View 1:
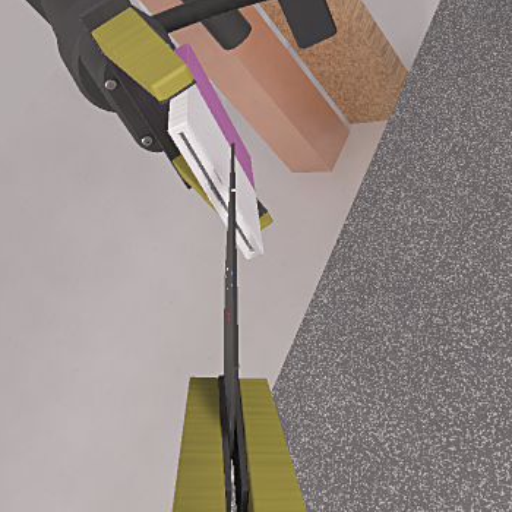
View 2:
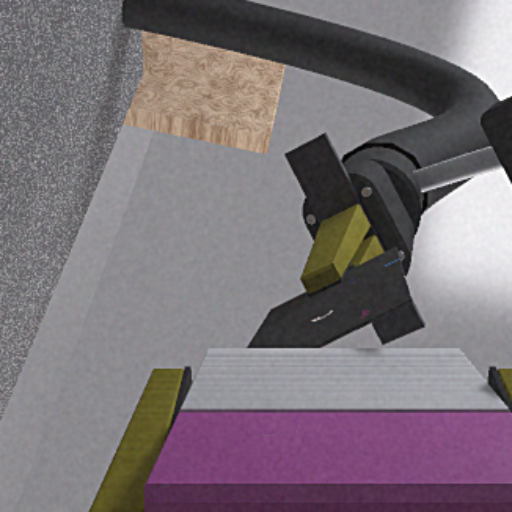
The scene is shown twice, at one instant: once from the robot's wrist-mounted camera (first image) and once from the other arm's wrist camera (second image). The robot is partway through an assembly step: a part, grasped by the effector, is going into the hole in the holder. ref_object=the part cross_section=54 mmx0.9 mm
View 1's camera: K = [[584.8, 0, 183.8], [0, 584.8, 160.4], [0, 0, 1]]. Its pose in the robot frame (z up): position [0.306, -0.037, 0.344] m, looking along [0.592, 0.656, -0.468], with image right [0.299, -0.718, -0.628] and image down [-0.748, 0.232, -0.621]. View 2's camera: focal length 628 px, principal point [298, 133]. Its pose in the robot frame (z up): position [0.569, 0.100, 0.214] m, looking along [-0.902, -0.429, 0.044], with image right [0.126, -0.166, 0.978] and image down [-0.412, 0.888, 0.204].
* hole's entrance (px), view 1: [219, 197]
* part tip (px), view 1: [229, 217]
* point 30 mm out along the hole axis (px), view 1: [222, 261]
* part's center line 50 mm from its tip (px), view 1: [229, 331]
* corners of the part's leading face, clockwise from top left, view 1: [231, 146], [234, 146], [227, 280], [224, 280]
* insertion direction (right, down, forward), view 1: [0.02, -0.56, 0.83]
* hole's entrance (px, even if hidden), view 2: [333, 362]
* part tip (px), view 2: [313, 349]
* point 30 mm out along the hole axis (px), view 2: [327, 326]
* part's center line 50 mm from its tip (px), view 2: [327, 301]
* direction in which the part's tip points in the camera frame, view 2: [-0.11, -0.03, -0.99]
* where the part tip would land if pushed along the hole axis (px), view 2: [314, 357]
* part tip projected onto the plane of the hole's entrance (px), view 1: [228, 205]
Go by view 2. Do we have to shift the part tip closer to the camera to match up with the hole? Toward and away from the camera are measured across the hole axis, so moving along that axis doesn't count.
no
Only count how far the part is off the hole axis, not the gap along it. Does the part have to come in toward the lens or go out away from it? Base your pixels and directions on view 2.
out
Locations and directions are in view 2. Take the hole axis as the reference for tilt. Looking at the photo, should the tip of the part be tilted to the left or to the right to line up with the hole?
To the right.
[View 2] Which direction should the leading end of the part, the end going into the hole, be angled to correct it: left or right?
right
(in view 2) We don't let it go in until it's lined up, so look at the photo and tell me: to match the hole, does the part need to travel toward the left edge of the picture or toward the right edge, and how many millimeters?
Toward the right edge, 4.5 mm
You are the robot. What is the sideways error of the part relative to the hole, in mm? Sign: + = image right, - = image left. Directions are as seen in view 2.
-4.5 mm
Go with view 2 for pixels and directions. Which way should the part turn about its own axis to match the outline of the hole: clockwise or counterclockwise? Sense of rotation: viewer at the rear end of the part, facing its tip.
counterclockwise
